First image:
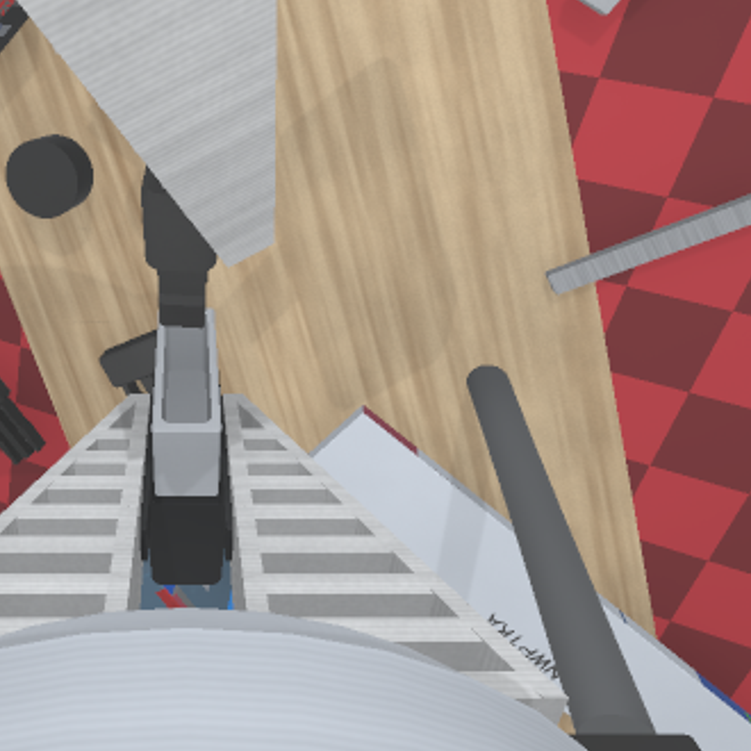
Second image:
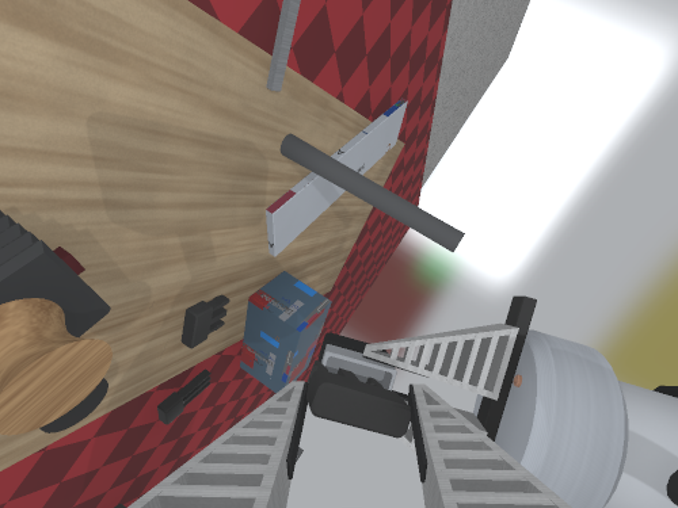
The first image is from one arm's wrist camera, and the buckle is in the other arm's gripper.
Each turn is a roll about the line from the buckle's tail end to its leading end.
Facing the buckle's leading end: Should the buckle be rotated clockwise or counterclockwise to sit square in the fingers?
Clockwise

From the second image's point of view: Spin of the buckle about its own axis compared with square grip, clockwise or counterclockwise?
Clockwise

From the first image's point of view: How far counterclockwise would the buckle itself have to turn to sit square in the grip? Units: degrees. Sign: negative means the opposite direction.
+20
